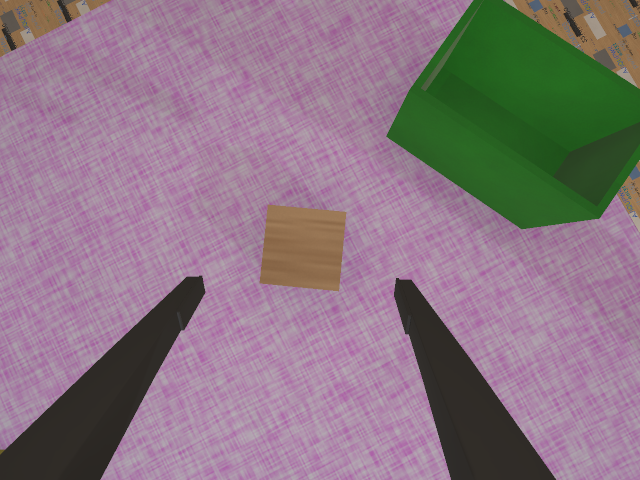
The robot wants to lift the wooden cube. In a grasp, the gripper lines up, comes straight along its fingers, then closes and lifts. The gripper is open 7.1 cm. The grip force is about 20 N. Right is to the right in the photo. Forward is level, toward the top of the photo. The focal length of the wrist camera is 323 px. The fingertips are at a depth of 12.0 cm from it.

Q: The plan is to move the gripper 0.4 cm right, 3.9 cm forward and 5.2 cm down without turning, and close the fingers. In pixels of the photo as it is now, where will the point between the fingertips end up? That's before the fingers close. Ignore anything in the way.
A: (315, 203)

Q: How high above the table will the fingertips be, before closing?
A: 3.9 cm

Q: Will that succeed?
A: No.
